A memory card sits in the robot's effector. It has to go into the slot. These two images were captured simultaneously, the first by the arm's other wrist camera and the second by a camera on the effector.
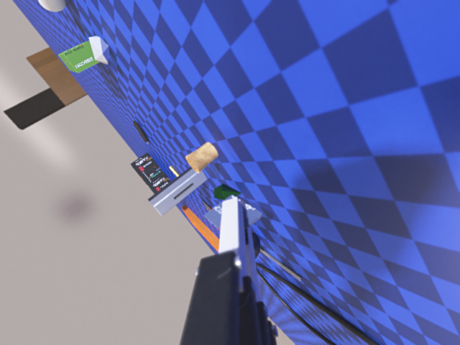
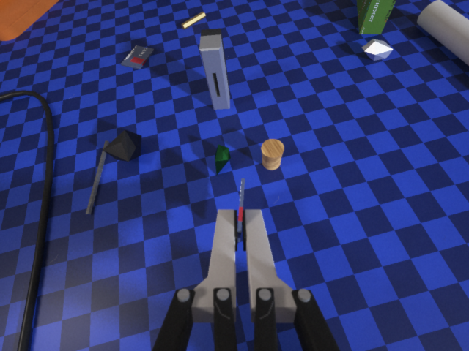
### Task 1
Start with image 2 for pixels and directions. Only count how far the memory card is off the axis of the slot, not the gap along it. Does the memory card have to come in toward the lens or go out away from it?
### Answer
out
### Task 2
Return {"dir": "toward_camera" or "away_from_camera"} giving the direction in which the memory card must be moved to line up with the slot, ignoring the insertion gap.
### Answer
{"dir": "away_from_camera"}
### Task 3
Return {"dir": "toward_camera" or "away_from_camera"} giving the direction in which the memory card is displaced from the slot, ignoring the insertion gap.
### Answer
{"dir": "toward_camera"}
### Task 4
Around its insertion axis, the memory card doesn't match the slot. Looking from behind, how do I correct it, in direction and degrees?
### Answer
Counter-clockwise by 6°
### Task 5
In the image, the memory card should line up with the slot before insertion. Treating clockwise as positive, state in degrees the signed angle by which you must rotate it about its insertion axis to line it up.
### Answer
-6°
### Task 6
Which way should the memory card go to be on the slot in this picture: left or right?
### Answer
left
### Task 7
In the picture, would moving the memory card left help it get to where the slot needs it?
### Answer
Yes
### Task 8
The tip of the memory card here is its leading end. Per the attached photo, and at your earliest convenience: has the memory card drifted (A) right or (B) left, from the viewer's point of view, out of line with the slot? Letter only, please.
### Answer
A
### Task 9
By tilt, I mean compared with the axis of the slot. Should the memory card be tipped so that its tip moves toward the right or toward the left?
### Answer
Its tip should move toward the left.
